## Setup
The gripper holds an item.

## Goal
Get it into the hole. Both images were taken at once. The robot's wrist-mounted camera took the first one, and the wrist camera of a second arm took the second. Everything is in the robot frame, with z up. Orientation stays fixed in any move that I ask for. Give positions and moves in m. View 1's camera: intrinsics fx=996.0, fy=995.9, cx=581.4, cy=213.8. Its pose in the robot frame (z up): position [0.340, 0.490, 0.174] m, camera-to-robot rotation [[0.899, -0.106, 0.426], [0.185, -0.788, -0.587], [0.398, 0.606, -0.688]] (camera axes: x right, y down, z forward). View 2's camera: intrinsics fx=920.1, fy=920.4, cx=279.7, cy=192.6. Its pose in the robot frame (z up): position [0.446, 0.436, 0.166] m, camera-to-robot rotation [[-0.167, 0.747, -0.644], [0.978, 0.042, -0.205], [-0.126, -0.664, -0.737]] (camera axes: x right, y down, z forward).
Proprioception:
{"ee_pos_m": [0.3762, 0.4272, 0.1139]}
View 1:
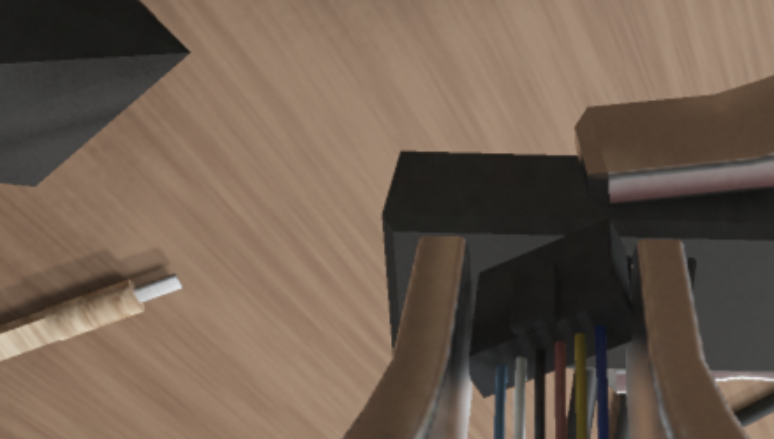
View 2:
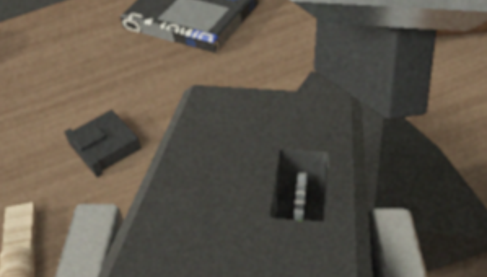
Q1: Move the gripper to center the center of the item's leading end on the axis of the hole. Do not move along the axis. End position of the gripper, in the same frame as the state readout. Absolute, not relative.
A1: [0.3844, 0.4227, 0.1180]
